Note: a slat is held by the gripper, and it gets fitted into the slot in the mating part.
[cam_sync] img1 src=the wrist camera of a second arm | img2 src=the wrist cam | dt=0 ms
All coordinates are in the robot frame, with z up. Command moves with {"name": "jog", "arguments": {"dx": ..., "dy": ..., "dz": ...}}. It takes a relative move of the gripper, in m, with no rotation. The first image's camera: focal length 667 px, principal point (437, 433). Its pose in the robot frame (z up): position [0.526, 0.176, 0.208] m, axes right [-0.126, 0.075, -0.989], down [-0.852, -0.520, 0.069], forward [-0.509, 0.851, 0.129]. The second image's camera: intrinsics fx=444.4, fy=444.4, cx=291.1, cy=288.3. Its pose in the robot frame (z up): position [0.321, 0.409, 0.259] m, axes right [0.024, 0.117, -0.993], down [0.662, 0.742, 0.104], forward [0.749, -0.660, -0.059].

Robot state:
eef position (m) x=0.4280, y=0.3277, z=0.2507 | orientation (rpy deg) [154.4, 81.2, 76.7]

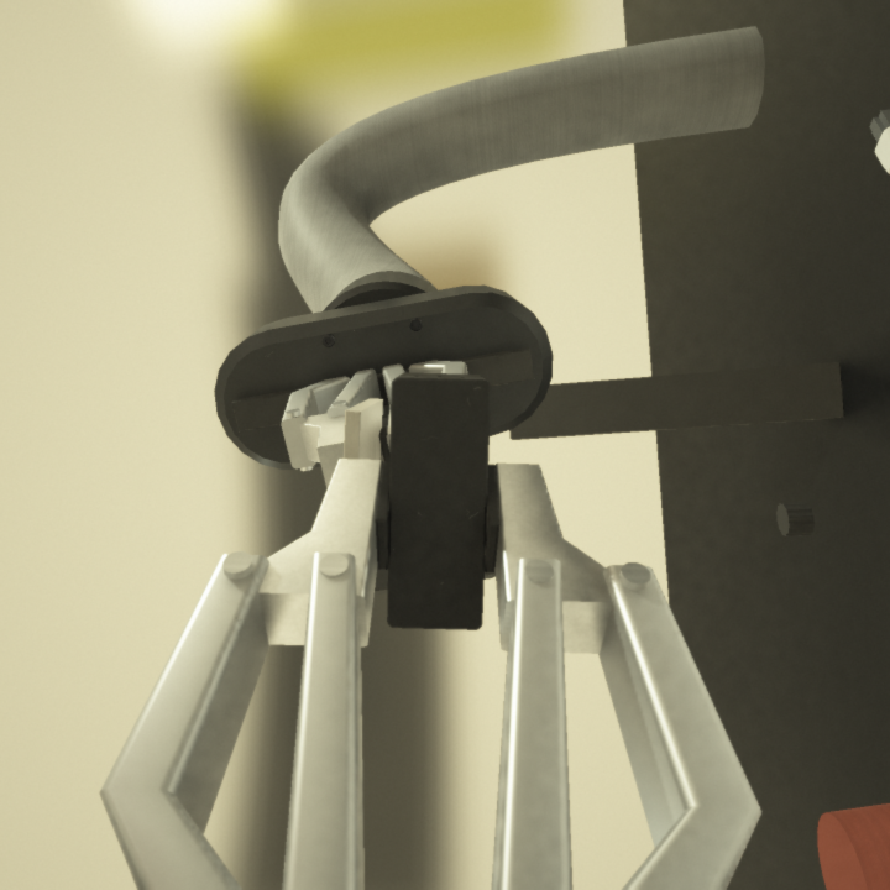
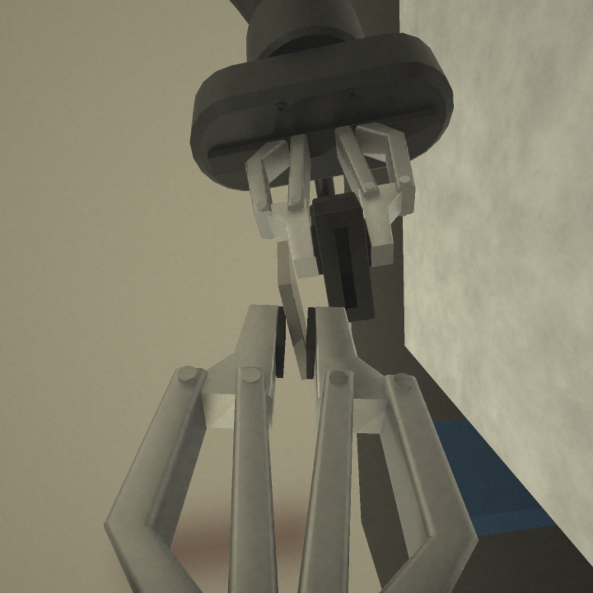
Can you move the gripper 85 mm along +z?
{"name": "jog", "arguments": {"dx": 0.0000, "dy": 0.0000, "dz": 0.0850}}

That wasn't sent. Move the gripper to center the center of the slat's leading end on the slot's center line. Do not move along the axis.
{"name": "jog", "arguments": {"dx": -0.0009, "dy": 0.0021, "dz": -0.0205}}
